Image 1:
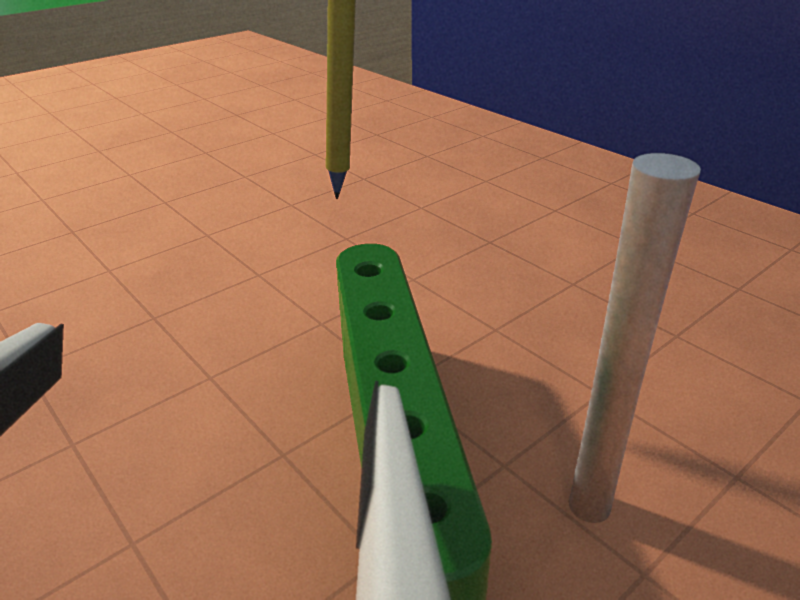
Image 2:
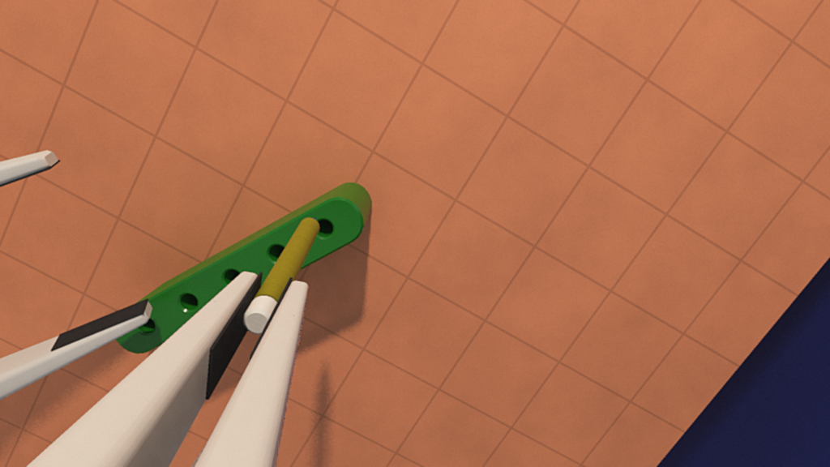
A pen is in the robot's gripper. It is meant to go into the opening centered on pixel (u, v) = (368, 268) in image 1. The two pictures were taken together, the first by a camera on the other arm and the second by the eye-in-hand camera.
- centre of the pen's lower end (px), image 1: (336, 198)
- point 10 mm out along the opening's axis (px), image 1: (367, 244)
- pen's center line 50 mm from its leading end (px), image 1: (340, 48)
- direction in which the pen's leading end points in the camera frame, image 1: [-0.08, 0.81, 0.58]
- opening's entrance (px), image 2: (323, 228)
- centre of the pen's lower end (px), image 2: (314, 218)
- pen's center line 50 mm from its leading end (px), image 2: (289, 264)
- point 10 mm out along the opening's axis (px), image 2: (319, 234)
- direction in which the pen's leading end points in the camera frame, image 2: [-0.01, -0.34, 0.94]
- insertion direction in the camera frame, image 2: [0.01, -0.25, 0.97]
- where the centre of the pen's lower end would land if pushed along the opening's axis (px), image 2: (325, 206)
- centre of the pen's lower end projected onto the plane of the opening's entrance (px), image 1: (341, 262)
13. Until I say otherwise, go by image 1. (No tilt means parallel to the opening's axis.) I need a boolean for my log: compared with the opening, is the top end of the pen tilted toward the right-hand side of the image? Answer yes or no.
yes
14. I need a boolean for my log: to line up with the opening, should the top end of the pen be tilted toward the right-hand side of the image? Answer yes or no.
no
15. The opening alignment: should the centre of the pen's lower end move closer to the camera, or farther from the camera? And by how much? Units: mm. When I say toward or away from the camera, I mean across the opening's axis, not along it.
closer, 5.5 mm
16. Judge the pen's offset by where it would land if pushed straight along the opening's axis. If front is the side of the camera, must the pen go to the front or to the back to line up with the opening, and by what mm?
To the front, 5.5 mm.
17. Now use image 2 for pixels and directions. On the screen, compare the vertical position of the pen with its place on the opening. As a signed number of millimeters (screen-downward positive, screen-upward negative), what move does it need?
+11.0 mm
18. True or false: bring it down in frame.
True
